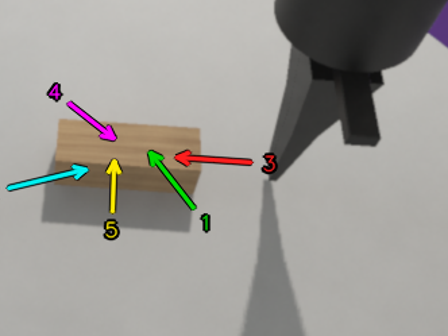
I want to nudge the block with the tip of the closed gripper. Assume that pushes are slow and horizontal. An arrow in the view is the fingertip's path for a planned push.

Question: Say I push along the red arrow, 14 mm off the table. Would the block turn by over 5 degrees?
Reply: No.
